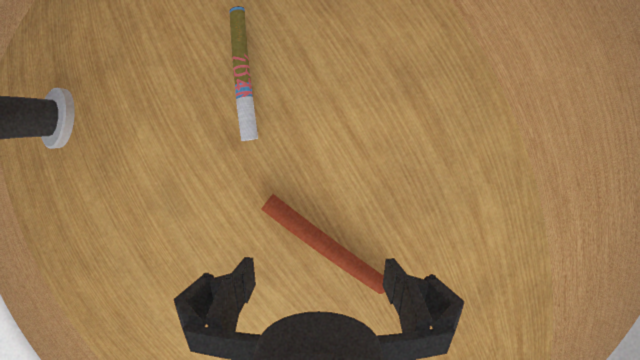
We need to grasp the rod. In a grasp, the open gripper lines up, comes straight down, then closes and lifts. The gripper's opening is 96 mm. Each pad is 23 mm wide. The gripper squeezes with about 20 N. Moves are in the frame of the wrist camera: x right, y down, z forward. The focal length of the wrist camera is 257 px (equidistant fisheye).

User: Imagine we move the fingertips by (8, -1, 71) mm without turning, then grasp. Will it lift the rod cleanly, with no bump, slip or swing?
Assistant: Yes.
